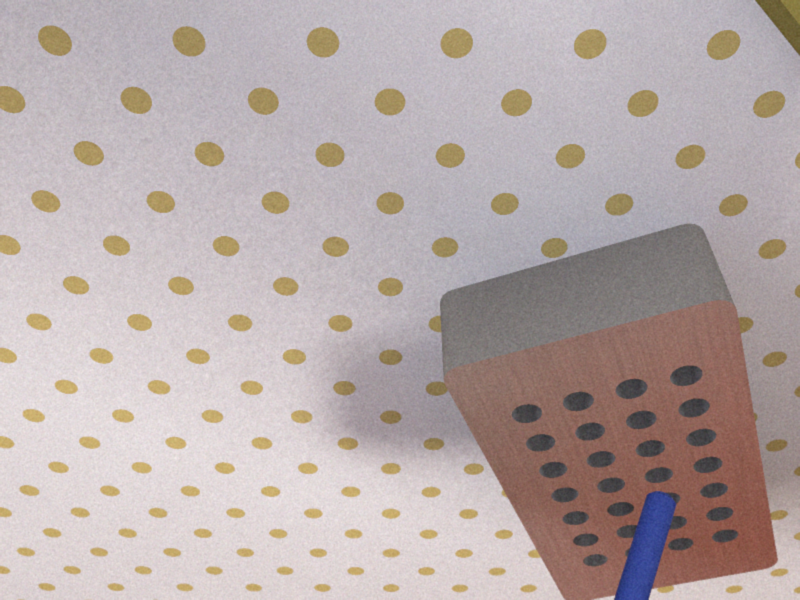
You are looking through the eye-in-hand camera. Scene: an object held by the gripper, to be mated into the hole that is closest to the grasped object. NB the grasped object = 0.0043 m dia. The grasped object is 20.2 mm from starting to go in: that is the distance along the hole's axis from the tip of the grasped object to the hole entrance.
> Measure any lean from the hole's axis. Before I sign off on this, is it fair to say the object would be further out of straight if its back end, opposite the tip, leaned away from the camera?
Yes

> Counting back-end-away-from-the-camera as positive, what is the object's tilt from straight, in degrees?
3 degrees

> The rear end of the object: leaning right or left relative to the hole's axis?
Left

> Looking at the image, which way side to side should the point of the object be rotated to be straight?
Left
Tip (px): (662, 496)
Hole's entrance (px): (631, 388)
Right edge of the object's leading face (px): (672, 498)
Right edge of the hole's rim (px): (647, 385)
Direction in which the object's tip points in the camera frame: [0.42, -0.76, 0.50]
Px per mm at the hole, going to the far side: 3.8
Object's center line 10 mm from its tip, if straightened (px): (679, 559)
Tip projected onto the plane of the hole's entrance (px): (634, 388)
